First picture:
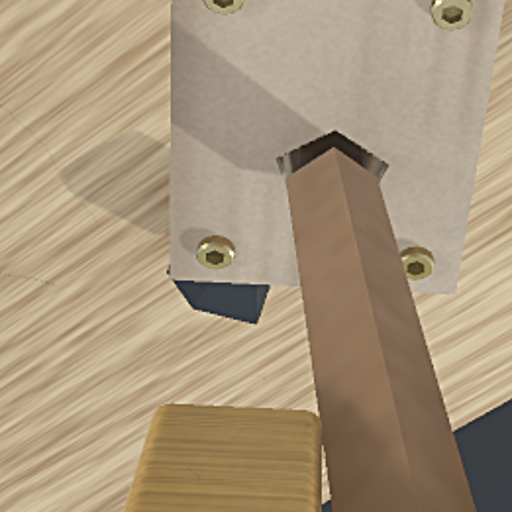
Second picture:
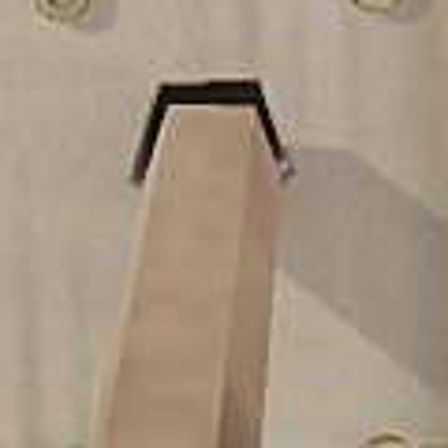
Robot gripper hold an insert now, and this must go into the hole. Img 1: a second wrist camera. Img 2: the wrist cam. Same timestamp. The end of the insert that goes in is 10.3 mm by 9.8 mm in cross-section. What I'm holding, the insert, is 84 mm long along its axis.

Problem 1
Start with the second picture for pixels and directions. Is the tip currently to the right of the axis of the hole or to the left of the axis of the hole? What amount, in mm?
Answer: 0.0 mm
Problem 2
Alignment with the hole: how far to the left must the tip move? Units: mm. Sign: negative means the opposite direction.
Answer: 0.0
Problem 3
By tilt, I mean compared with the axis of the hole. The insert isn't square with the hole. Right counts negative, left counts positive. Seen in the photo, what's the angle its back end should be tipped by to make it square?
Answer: -7°
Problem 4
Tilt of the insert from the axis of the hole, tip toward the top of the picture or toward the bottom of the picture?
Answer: Up
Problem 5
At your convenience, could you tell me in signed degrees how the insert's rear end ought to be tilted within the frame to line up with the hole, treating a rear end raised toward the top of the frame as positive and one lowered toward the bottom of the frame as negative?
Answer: +16°
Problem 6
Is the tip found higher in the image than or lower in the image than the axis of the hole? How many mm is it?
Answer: 0.0 mm
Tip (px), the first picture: [330, 191]
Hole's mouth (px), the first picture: [331, 175]
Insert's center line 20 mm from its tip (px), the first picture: [352, 295]
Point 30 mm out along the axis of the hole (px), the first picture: [319, 407]
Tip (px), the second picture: [213, 158]
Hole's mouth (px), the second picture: [211, 151]
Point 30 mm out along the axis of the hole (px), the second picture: [235, 255]
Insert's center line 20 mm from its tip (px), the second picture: [192, 303]
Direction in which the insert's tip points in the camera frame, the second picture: [0.10, -0.28, 0.95]
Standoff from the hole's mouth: 2.6 mm
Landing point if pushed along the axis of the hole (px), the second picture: [211, 151]
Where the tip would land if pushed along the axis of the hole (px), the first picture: [331, 175]
